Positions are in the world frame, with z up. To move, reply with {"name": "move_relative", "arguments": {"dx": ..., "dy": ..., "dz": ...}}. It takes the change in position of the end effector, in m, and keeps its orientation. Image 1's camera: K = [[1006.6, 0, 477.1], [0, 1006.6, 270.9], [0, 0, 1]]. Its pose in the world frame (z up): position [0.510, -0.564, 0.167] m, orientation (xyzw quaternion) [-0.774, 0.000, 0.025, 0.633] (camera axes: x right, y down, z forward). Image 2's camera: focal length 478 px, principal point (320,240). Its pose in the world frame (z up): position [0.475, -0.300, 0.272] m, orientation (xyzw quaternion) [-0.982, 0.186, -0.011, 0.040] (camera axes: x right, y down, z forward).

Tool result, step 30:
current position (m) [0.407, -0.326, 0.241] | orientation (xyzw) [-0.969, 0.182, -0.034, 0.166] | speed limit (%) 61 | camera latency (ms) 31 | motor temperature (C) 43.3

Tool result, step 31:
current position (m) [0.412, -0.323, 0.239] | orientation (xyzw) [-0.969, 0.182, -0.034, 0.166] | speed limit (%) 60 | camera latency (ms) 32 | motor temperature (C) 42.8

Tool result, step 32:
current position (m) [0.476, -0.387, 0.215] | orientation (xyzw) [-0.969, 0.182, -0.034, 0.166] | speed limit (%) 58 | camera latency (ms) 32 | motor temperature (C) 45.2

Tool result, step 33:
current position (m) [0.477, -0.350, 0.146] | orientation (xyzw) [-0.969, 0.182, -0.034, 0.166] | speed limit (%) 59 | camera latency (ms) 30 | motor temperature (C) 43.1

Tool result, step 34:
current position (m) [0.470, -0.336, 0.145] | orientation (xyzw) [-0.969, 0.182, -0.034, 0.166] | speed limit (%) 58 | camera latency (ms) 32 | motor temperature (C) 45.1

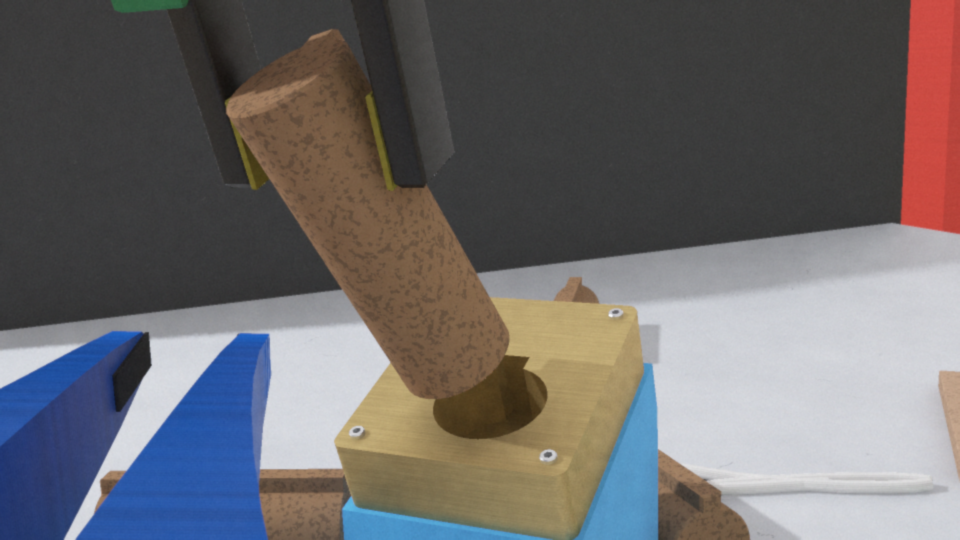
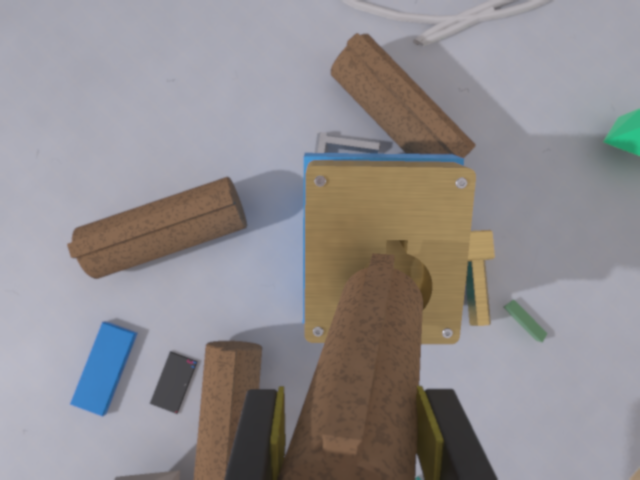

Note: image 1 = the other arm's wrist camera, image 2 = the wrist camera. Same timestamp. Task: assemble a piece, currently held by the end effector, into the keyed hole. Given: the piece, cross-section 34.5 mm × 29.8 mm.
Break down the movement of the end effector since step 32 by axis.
[-0.006, 0.051, -0.070]
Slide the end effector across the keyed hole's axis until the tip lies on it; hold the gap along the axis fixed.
{"name": "move_relative", "arguments": {"dx": 0.006, "dy": -0.002, "dz": 0.000}}
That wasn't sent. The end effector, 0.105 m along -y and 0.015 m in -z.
{"name": "move_relative", "arguments": {"dx": 0.000, "dy": -0.105, "dz": -0.015}}
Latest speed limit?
58%
